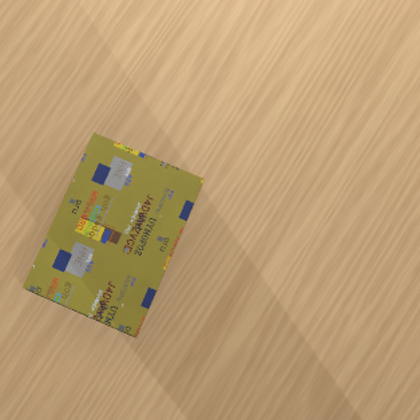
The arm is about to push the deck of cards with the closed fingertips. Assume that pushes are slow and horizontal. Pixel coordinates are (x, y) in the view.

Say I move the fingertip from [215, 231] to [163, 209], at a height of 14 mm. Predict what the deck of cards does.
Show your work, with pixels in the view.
In the view, it goes mostly left.
The center of mass is at [115, 235].
The push's line passes above the center of mass.
Pushing left, above the center of mass, turns it counterclockwise.
Answer: It slides, and turns counterclockwise by about 20° (seen from above).
